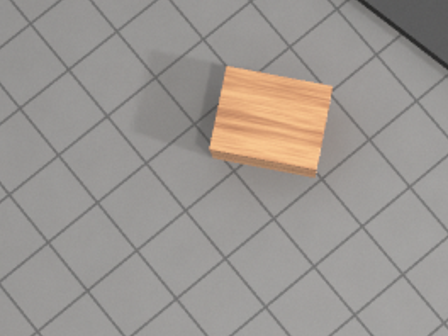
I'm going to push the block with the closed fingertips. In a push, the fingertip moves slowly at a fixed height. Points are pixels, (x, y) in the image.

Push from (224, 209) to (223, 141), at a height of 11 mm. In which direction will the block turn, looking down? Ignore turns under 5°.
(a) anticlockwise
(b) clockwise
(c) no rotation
b
